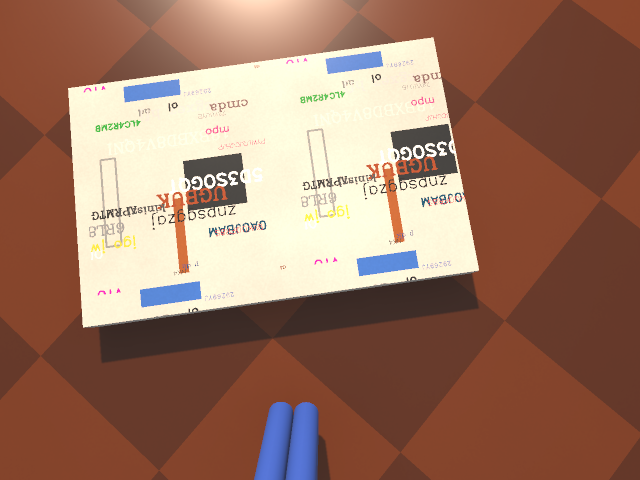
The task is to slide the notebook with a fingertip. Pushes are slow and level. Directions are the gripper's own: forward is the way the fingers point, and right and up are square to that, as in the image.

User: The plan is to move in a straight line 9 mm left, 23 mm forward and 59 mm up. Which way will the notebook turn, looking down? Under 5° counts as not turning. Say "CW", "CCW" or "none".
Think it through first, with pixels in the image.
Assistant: The push goes from (293, 431) to (272, 237).
In the image, it goes mostly up.
The center of mass is at (267, 180).
The push's line passes through the center of mass.
Pushing up, through the center of mass, slides it with almost no turn.
Answer: none
